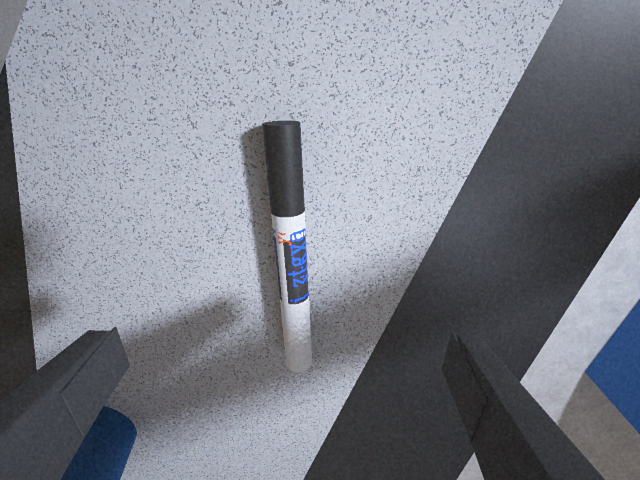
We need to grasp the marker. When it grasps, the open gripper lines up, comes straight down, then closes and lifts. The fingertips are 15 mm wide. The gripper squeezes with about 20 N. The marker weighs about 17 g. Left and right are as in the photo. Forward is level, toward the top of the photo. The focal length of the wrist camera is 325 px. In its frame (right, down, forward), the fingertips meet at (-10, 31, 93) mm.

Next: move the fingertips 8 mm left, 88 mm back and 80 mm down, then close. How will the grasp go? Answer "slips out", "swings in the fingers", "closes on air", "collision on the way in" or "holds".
holds
